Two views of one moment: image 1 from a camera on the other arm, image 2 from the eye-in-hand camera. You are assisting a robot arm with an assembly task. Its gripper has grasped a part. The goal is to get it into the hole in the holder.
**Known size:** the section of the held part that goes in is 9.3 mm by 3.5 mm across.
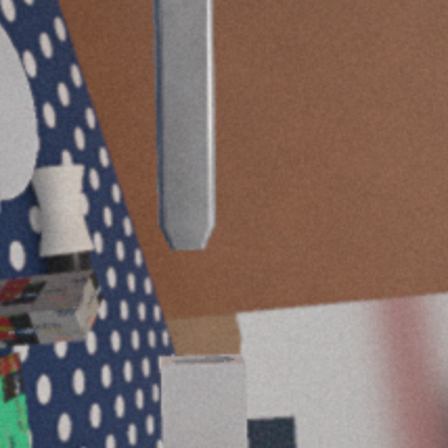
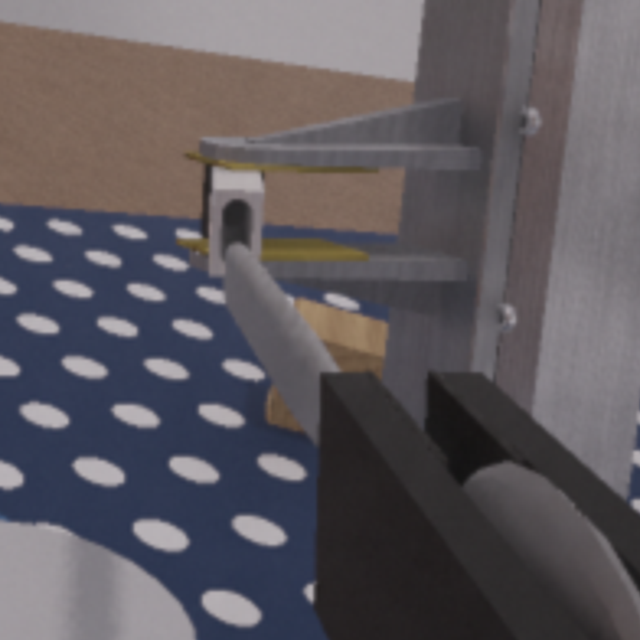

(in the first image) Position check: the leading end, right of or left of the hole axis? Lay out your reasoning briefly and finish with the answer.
Leading end at (187, 248), hole at (202, 359)
Gap along the axis ≈ 18.0 mm
Pushed straight in, it lands at (190, 359)
Its miss has a component of 12.1 px left
Scale that way ≈ 6.21 px/mm
Offset = 12.1 / 6.21 = 1.9 mm
So: Left
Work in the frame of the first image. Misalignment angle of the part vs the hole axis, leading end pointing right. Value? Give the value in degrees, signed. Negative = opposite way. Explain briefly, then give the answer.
Leading end at (187, 248)
30 mm back along its center line: (184, 57)
If it were straight, that would be at (183, 63)
The difference has a component of 1.3 px right
At about 6.33 px/mm, that's 1.3 / 6.33 = 0.2 mm
Its back end leans asin(0.2 / 30) = 0° that way
So: 0
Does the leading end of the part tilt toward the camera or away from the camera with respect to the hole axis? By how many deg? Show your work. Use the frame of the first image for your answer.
Leading end at (187, 248)
30 mm back along its center line: (184, 57)
If it were straight, that would be at (183, 63)
The difference has a component of 7.1 px toward the camera
At about 1.85 px/mm, that's 7.1 / 1.85 = 3.8 mm
Its back end leans asin(3.8 / 30) = 7° that way, so its leading end points away from the camera
So: Away, 7°
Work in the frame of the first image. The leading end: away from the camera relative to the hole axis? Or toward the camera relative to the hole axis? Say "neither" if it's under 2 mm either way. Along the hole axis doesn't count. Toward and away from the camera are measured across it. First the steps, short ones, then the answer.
Leading end at (187, 248), hole at (202, 359)
Gap along the axis ≈ 18.0 mm
Pushed straight in, it lands at (190, 359)
Its miss has a component of 0.8 px away from the camera
Scale that way ≈ 1.28 px/mm
Offset = 0.8 / 1.28 = 0.6 mm
So: neither
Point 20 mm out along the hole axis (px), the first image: (199, 235)
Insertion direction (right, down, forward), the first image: [0.02, 1.00, 0.01]
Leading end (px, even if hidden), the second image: (232, 270)
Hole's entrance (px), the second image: (236, 233)
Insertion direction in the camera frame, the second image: [0.13, -0.14, 0.98]
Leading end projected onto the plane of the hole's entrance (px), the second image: (231, 246)
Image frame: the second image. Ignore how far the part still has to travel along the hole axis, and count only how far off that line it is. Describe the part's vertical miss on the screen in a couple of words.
Too far down
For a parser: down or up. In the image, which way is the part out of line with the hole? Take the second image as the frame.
down
